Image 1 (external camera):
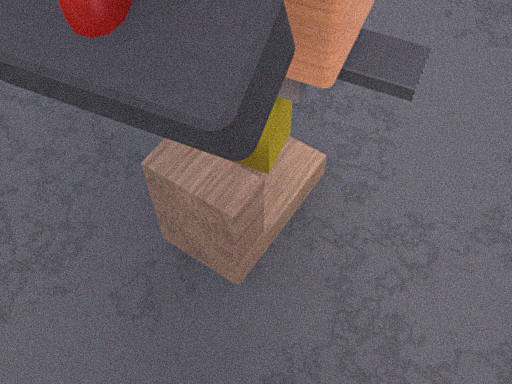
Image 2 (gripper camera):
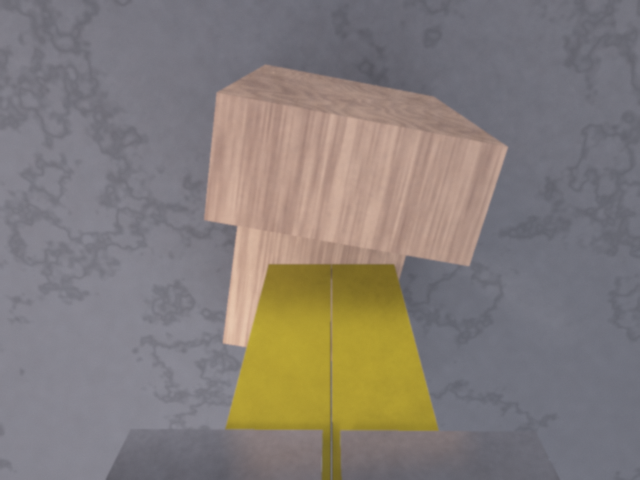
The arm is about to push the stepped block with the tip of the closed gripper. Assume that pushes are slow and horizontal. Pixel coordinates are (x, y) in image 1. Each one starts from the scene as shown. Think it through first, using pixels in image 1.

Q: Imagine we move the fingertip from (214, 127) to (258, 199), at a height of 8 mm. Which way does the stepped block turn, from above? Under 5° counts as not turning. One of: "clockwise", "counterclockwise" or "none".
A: Center of mass: (230, 198)
Looking along the push, its line passes 14 mm left of the center of mass.
Pushing on the left turns it clockwise.
Answer: clockwise

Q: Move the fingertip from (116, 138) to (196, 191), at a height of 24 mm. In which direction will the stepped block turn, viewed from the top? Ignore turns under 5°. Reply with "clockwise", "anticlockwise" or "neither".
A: Center of mass: (230, 198)
Looking along the push, its line passes 8 mm right of the center of mass.
Pushing on the right turns it counterclockwise.
Answer: anticlockwise

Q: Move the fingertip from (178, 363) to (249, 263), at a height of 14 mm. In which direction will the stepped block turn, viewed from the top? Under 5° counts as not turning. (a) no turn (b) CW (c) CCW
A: Center of mass: (230, 198)
Looking along the push, its line passes 22 mm right of the center of mass.
Pushing on the right turns it counterclockwise.
Answer: c

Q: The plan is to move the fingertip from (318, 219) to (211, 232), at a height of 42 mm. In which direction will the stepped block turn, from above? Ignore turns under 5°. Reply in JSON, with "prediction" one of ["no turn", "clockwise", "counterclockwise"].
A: Center of mass: (230, 198)
Looking along the push, its line passes 28 mm left of the center of mass.
Pushing on the left turns it clockwise.
Answer: {"prediction": "clockwise"}

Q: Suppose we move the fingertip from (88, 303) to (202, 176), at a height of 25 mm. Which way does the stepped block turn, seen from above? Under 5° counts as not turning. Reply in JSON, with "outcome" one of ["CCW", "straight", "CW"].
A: Center of mass: (230, 198)
Looking along the push, its line passes 14 mm left of the center of mass.
Pushing on the left turns it clockwise.
Answer: {"outcome": "CW"}
